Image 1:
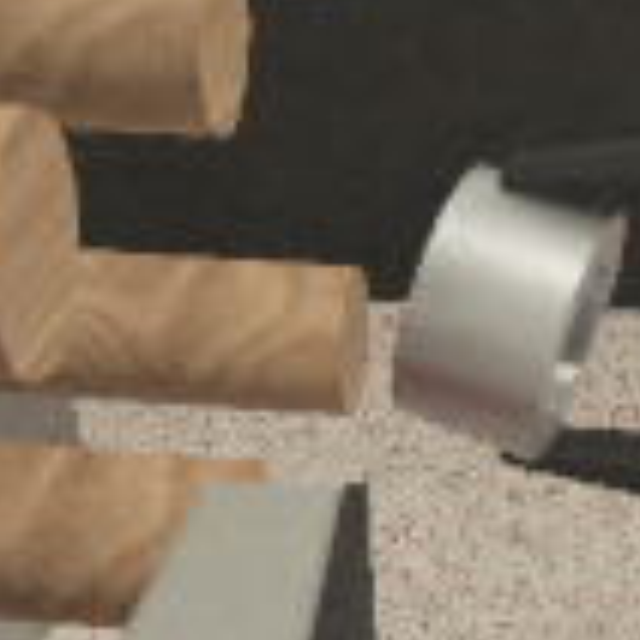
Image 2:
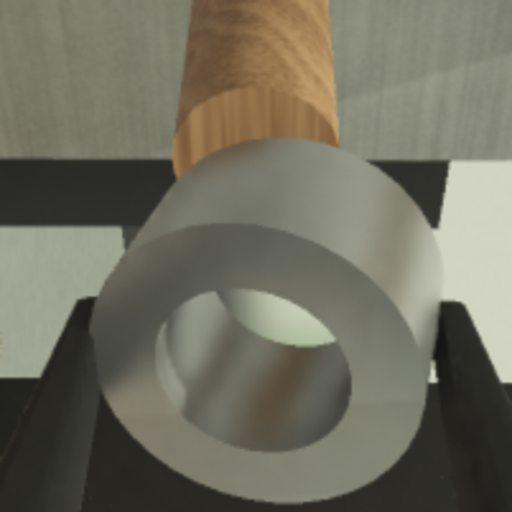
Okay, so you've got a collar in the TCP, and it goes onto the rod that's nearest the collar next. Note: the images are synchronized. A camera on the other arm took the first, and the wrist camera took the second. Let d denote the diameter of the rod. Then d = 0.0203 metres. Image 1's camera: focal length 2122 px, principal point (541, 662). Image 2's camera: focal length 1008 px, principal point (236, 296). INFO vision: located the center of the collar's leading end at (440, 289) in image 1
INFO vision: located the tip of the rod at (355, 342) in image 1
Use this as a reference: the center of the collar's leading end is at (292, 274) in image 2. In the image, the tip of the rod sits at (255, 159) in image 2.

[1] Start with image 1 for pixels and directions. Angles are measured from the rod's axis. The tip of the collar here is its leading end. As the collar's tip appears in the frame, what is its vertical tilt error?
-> Tip tilted up
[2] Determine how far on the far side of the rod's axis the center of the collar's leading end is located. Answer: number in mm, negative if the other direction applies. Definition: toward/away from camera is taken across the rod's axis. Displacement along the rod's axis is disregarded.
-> 6.8
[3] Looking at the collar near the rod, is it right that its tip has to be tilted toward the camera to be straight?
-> Yes
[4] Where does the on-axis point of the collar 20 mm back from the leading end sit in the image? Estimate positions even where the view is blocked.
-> (575, 338)
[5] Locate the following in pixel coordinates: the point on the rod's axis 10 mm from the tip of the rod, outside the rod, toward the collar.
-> (427, 347)
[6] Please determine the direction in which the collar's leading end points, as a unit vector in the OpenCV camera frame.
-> [-0.93, -0.35, 0.11]
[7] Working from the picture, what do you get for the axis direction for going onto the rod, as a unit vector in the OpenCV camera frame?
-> [-0.99, -0.08, 0.09]
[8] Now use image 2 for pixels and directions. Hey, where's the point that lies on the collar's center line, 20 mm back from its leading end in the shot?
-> (252, 372)
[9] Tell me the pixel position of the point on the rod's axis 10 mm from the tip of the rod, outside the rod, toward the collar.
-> (254, 210)
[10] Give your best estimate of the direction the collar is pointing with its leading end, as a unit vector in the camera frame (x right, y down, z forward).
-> [0.26, -0.53, 0.81]
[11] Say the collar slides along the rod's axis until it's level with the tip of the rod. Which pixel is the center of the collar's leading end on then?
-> (291, 220)
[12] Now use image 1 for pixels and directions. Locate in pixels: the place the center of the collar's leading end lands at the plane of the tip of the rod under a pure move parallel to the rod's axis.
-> (367, 284)
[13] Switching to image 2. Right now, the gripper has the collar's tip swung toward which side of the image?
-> Right
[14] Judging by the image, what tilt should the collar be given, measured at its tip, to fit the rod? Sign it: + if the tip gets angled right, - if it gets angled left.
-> -13°
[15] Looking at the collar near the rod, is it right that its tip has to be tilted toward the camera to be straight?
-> Yes
